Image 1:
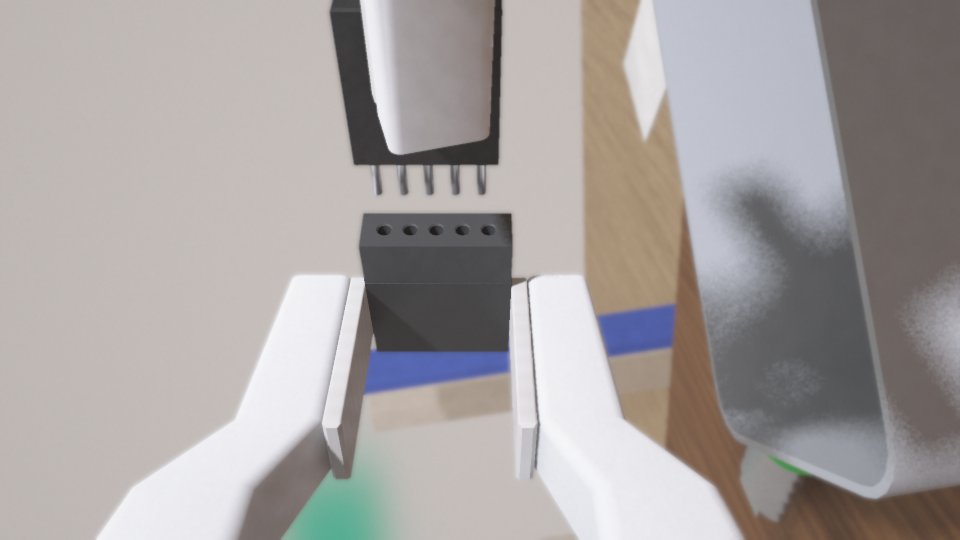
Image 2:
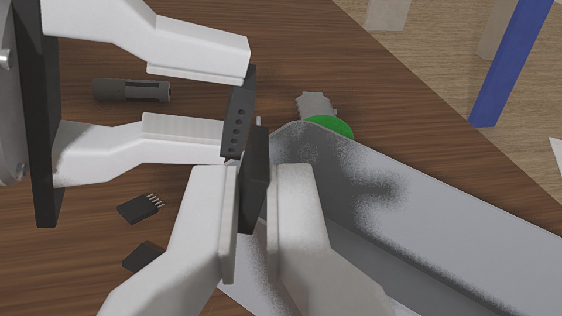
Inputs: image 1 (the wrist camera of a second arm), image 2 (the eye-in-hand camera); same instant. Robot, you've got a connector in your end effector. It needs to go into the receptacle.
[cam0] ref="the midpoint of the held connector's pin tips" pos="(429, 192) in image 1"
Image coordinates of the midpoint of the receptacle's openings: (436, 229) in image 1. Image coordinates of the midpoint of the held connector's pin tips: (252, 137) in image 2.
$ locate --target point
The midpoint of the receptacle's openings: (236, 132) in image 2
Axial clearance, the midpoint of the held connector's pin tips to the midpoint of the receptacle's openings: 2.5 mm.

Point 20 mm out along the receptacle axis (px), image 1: (429, 106)
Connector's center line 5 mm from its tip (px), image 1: (427, 163)
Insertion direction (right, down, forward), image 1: [0.00, 0.66, 0.75]
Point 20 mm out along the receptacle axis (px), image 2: (232, 178)
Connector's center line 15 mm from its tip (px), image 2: (252, 172)
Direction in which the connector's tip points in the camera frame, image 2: [-0.04, -0.64, 0.77]
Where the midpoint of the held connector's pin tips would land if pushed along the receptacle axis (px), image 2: (252, 132)
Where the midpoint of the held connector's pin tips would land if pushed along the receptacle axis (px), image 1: (430, 205)
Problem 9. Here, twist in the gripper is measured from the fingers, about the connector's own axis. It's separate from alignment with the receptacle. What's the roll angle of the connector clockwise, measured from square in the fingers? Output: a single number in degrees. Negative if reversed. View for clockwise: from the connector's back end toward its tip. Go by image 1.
15
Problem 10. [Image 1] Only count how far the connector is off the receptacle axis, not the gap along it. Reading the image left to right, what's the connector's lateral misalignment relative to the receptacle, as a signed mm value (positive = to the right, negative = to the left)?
-1 mm
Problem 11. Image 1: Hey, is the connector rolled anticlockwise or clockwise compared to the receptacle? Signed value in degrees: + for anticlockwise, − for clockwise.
0
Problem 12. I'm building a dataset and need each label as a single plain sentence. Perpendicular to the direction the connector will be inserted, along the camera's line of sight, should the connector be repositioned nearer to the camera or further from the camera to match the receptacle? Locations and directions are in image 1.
It should be repositioned nearer to the camera.
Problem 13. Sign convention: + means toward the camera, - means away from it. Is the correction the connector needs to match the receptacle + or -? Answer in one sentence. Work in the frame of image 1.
The correction is +.
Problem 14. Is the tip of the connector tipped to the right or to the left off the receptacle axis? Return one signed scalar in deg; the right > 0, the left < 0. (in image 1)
0
